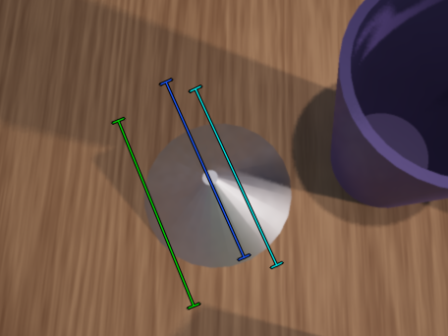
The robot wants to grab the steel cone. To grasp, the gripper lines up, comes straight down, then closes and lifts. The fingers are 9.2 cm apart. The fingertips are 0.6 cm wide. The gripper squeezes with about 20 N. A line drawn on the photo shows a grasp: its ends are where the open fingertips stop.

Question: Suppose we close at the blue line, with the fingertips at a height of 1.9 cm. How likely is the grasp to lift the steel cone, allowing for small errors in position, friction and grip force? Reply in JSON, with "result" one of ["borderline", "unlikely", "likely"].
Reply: {"result": "unlikely"}
